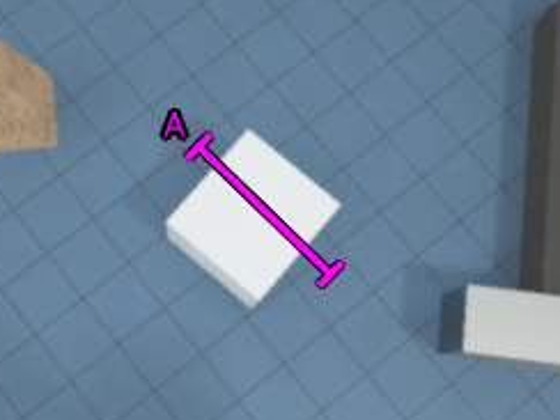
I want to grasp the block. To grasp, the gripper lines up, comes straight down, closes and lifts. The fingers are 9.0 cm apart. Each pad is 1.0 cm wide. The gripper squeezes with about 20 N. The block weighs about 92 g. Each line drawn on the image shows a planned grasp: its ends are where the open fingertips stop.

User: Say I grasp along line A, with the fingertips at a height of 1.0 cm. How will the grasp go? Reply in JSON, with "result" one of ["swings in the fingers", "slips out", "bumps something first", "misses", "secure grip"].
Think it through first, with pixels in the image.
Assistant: Open fingertips: [198, 146] and [330, 274]
Way in: clear.
The fingers overlap it by 2.3 cm from their tips.
Width at the pads: 5.4 cm
Once gripped, the pads press on it about 5° from head-on.
Weight: about 92 g
Center of mass: [250, 222], 1.1 cm horizontally from the middle of where it's gripped
The pads can hold that.
Answer: {"result": "secure grip"}
